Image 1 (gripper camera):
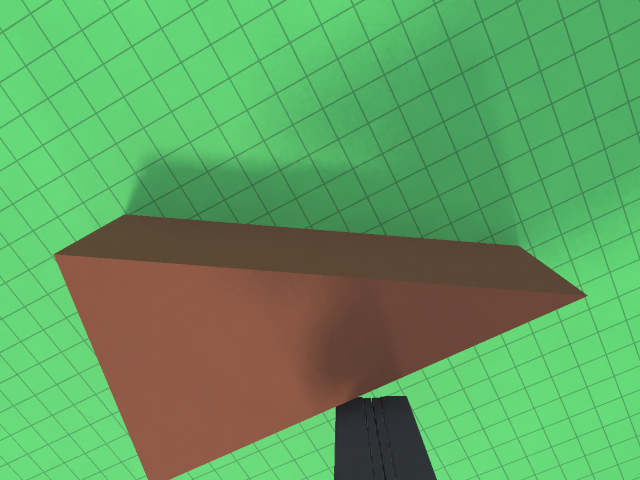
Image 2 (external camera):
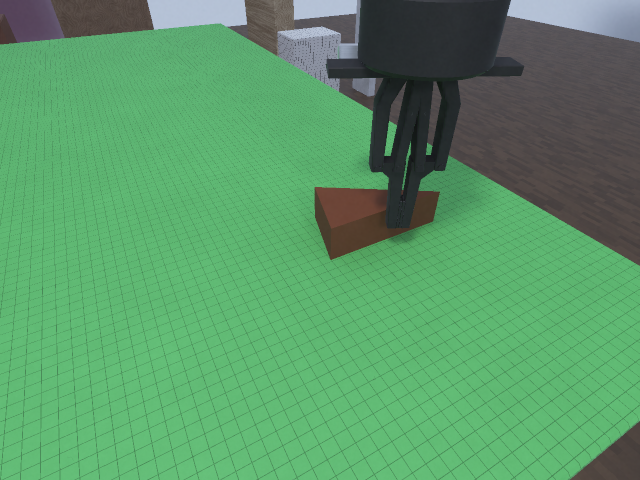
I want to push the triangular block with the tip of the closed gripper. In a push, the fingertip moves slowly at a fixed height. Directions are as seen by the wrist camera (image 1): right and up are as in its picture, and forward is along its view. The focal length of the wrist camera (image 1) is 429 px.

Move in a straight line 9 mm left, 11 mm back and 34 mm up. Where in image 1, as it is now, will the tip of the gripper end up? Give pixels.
(334, 279)

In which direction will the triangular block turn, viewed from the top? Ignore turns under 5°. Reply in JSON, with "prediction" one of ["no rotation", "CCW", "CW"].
{"prediction": "CCW"}

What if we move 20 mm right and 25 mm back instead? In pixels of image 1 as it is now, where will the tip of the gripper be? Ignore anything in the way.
(494, 468)

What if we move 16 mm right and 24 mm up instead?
(434, 315)

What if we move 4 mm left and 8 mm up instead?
(355, 381)
